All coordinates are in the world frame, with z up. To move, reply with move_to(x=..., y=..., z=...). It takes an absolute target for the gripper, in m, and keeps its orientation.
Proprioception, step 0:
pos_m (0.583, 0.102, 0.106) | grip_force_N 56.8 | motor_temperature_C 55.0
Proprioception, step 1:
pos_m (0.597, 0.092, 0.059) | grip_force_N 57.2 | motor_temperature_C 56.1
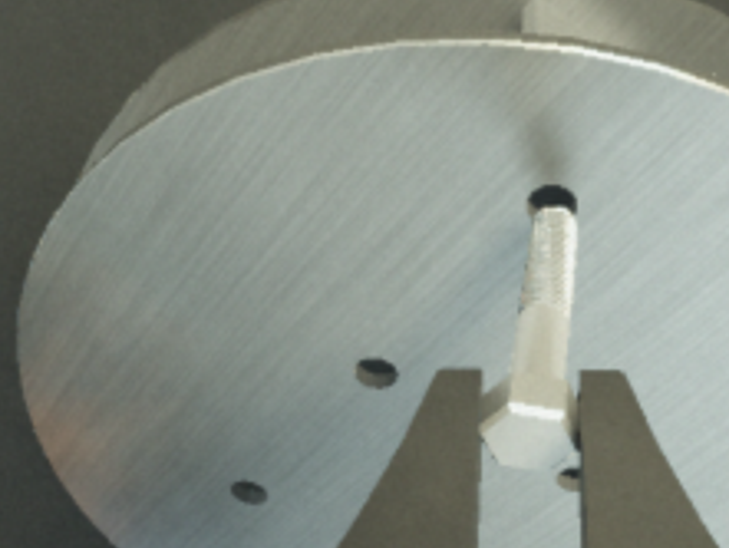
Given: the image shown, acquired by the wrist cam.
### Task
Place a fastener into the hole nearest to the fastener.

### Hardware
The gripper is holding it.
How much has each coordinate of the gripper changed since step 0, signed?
(0.014, -0.010, -0.047)

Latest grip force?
57.2 N

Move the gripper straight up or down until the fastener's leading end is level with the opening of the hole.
move_to(x=0.597, y=0.092, z=0.053)
